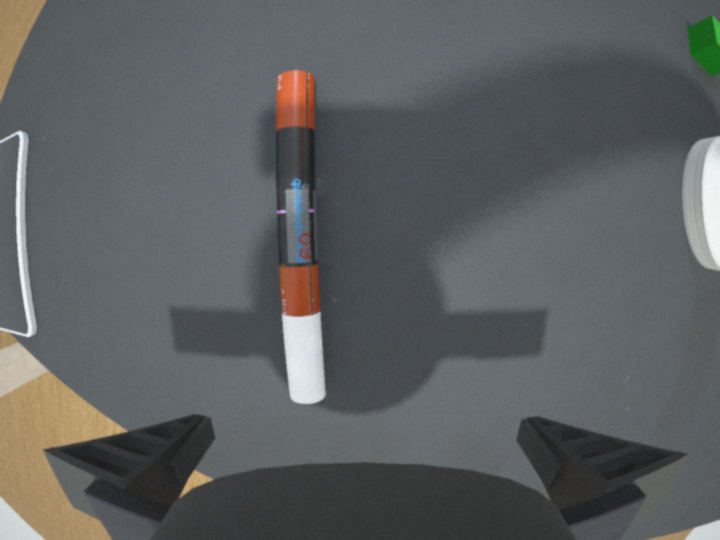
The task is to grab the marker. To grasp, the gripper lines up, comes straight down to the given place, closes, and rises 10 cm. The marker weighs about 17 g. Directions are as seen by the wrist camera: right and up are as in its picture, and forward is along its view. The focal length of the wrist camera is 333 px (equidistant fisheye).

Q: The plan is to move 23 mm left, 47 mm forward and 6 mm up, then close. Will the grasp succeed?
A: Yes

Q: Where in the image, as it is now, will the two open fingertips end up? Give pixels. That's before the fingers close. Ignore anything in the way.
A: [209, 369] and [427, 377]

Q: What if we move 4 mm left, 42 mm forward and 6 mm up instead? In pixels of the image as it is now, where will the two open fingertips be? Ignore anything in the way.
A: [241, 375] and [471, 377]

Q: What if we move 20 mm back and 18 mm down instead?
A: [198, 503] and [533, 505]

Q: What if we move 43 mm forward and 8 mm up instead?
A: [249, 370] and [479, 372]

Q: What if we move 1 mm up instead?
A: [213, 426] and [518, 427]

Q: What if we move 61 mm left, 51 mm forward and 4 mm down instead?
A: [152, 378] and [342, 396]
